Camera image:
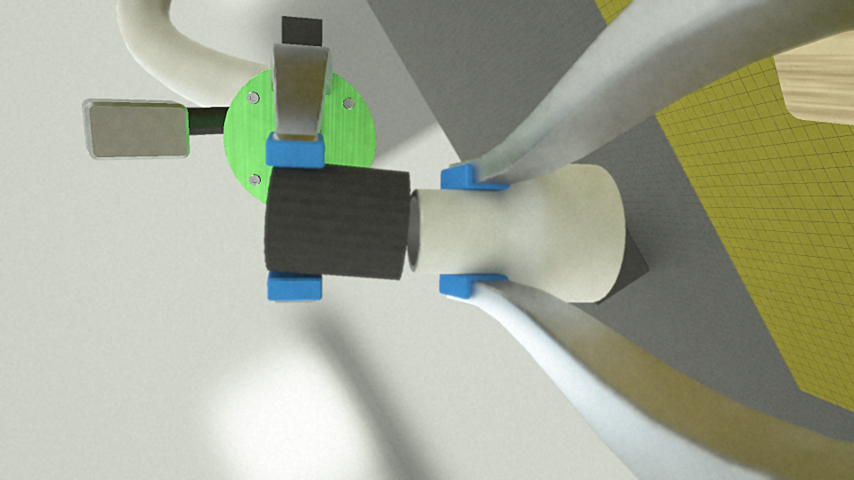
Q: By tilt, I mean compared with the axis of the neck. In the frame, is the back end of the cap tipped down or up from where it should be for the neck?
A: up

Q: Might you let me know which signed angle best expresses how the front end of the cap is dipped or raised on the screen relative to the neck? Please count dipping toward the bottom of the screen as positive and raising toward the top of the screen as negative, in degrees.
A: +4°

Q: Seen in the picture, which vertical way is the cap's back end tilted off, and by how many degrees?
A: Up, 4°

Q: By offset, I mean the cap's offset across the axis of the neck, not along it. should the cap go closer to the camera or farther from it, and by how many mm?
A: closer to the camera, 2 mm

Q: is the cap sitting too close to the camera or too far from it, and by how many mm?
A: too far from the camera, 2 mm

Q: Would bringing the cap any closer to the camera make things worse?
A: No

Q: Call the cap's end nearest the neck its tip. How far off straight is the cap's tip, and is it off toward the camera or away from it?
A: 4°, toward the camera

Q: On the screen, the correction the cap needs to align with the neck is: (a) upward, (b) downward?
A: (b) downward
